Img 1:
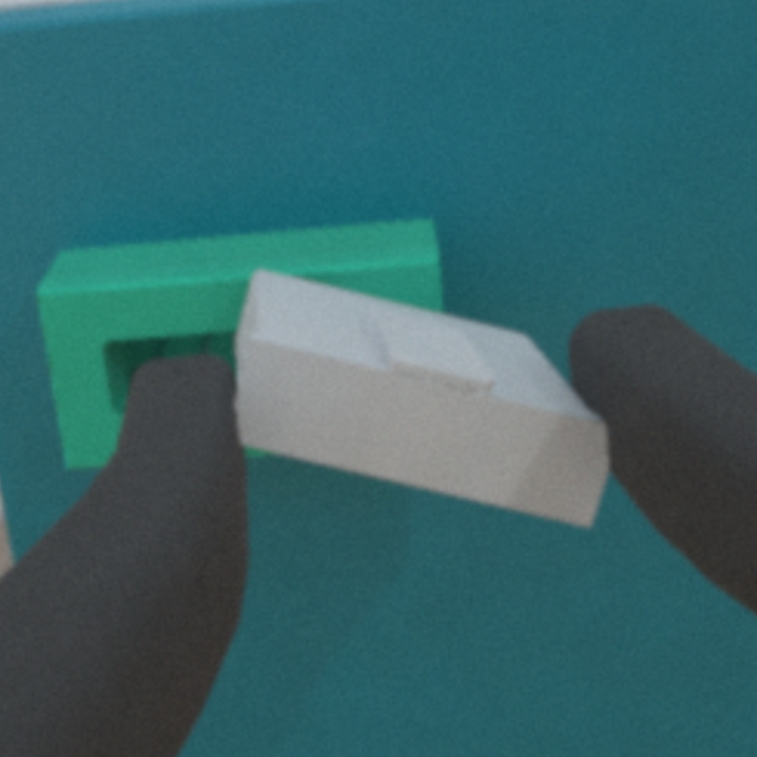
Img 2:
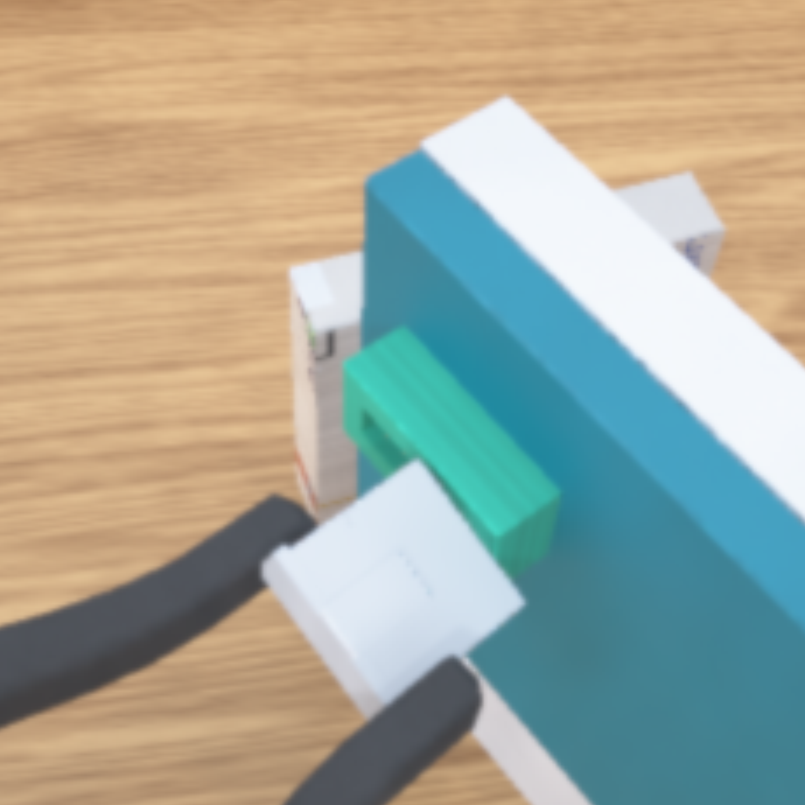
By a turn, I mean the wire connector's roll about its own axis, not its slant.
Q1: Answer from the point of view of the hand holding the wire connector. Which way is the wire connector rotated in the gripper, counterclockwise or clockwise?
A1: Clockwise
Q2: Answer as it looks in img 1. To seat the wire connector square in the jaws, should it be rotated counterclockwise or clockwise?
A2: Counterclockwise
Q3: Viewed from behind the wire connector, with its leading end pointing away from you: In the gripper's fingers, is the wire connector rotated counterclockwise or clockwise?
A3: Clockwise
